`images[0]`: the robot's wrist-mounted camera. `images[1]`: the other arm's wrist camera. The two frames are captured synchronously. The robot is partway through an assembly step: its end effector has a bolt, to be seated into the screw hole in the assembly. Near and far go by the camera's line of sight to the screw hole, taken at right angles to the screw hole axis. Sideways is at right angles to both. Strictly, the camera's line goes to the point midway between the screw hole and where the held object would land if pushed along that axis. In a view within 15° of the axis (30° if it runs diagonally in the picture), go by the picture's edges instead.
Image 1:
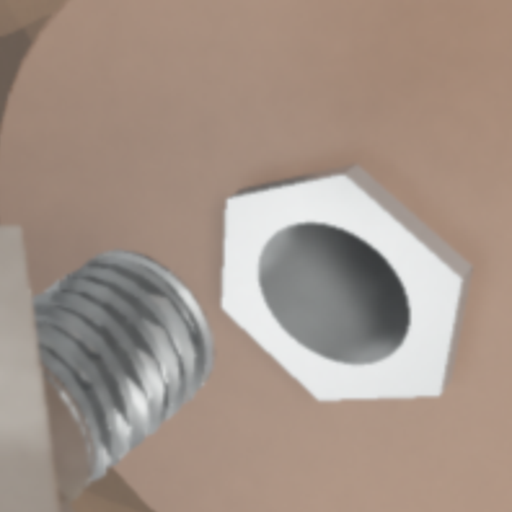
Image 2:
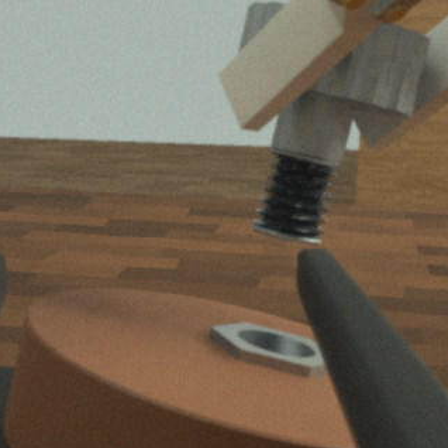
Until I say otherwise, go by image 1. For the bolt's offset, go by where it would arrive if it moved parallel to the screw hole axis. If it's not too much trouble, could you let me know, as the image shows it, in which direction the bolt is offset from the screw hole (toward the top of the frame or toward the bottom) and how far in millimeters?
Toward the top of the frame, 12.6 mm
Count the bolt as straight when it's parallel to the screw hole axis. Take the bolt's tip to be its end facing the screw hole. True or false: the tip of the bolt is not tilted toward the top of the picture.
True
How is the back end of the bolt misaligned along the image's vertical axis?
Tilted up
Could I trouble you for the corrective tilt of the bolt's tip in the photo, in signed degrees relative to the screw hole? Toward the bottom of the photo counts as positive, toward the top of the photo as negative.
-2.2°
